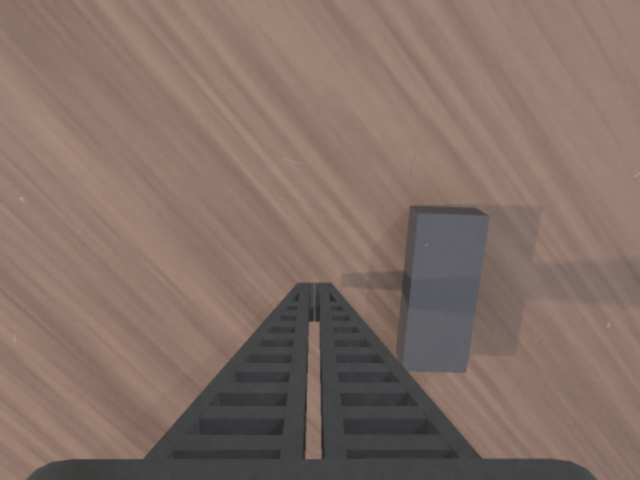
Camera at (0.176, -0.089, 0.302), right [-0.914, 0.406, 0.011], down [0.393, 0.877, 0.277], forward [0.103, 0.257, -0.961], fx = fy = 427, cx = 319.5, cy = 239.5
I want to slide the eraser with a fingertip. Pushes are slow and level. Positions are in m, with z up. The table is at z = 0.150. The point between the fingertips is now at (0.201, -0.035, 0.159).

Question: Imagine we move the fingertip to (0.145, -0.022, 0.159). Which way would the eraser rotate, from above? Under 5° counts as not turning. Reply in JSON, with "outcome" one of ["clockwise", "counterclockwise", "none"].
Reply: {"outcome": "clockwise"}

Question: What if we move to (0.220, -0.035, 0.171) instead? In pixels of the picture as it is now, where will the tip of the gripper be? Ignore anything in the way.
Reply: (262, 324)

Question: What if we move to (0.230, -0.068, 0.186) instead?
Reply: (172, 265)
